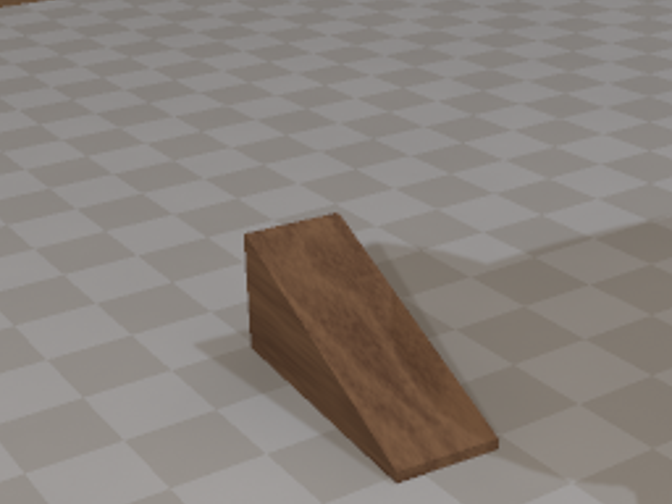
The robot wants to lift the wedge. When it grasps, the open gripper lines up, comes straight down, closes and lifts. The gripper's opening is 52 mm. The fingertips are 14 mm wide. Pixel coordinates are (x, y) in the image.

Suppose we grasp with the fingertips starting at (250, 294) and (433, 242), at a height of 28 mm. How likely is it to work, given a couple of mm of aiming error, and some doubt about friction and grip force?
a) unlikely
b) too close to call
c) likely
b
